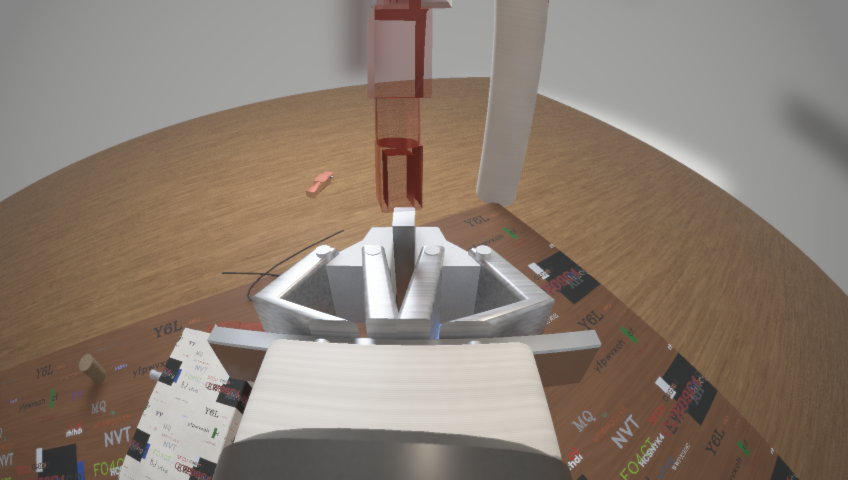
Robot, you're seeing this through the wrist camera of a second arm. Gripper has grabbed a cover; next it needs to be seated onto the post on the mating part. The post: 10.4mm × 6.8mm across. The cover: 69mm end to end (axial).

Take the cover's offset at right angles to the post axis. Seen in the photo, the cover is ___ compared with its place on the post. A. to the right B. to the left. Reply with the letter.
B
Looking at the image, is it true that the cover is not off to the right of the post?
Yes
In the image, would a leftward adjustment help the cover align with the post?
No
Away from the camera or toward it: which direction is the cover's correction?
Away from the camera.
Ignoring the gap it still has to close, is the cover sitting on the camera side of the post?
Yes
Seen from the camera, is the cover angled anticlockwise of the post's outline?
Yes
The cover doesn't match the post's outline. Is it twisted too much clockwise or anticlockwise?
anticlockwise
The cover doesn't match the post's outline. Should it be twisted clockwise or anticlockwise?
clockwise
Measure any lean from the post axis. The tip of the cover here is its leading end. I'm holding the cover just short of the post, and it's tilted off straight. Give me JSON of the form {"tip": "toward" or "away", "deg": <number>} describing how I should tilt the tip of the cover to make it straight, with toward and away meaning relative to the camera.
{"tip": "away", "deg": 13.4}
